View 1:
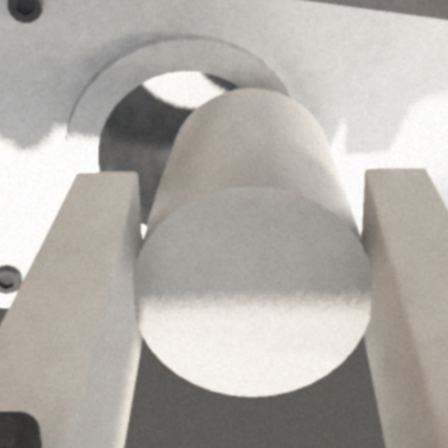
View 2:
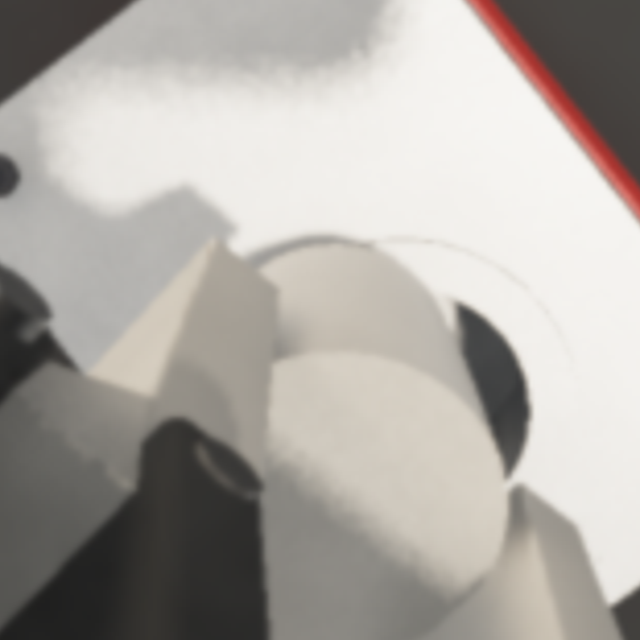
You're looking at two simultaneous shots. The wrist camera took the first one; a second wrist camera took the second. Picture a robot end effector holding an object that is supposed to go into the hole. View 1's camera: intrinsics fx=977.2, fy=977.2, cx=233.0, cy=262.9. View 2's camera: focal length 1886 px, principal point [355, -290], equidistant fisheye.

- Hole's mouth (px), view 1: [186, 156]
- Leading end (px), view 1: [250, 164]
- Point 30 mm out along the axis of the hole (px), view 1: [211, 258]
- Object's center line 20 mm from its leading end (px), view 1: [251, 224]
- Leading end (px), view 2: [334, 355]
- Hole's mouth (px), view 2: [402, 411]
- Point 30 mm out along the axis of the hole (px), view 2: [384, 489]
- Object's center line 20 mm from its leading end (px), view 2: [335, 428]
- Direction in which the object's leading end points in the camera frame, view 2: [-0.01, 0.01, 1.00]
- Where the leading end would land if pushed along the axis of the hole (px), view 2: [337, 349]
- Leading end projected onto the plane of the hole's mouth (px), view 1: [247, 154]
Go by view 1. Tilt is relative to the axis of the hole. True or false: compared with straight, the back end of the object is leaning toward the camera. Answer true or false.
true
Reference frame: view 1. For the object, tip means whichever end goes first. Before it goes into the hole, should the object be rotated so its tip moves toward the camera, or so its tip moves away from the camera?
It should be rotated so its tip moves toward the camera.
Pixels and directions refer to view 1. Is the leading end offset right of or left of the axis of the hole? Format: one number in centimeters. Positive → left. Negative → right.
-0.87
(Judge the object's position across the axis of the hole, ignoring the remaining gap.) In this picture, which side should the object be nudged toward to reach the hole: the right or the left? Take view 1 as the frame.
It should be nudged toward the left.
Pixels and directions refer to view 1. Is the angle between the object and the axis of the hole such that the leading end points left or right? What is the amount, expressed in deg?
Right, 8 deg
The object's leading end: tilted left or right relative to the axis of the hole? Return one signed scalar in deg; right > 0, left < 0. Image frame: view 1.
+8
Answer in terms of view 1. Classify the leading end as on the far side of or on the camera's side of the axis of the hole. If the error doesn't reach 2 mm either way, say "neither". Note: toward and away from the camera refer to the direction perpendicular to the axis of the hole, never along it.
Far side
